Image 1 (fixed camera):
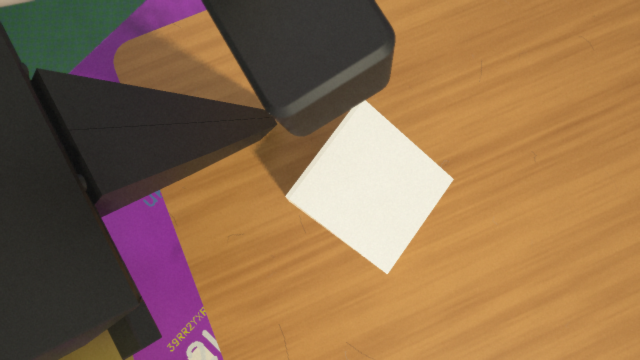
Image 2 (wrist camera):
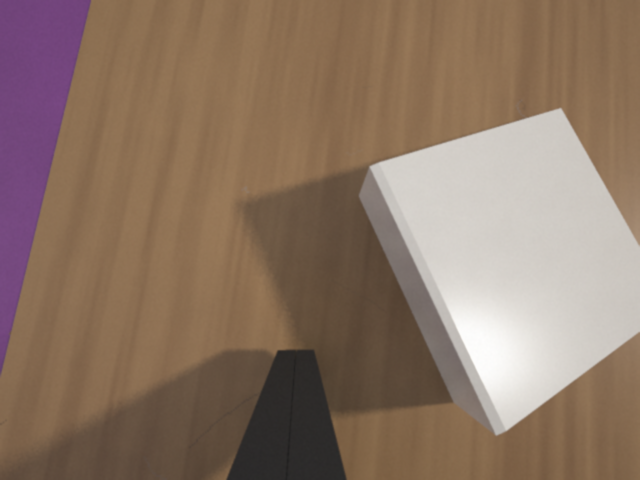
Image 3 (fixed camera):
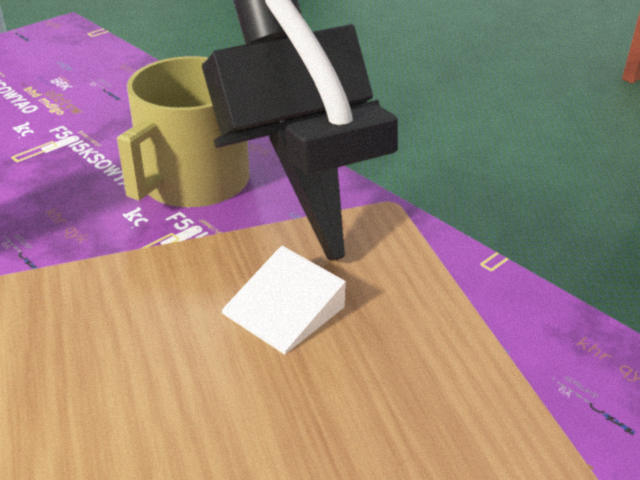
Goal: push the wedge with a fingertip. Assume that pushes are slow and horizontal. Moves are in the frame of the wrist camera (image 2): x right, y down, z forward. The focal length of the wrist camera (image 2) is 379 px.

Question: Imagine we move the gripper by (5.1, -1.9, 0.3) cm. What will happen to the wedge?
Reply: It slides, and turns counterclockwise by about 20° (seen from above).

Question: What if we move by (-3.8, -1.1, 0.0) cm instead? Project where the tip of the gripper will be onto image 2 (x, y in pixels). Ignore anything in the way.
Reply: (132, 318)
